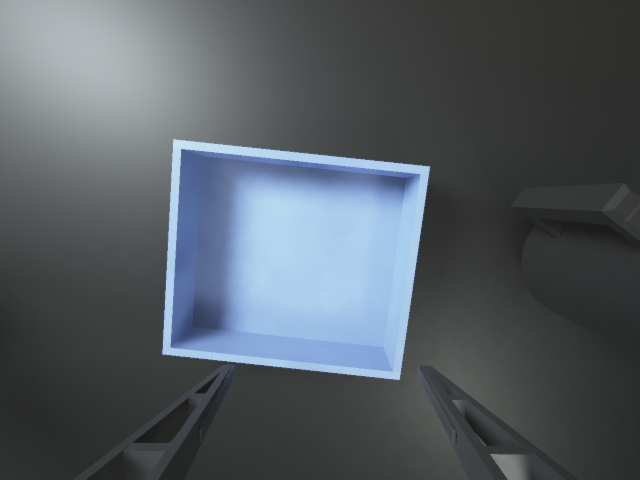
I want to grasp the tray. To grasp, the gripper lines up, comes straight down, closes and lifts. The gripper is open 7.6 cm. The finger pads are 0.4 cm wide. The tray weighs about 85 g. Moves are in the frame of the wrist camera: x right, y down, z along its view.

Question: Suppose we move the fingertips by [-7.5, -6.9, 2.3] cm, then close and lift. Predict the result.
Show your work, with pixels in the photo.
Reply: Open fingertips: [92, 211] and [247, 210]
Their height above the table: 3.6 cm
Way in: clear.
Between the pads: nothing. They close 0.4 cm short of it.
Answer: The fingers miss it, and close on air.
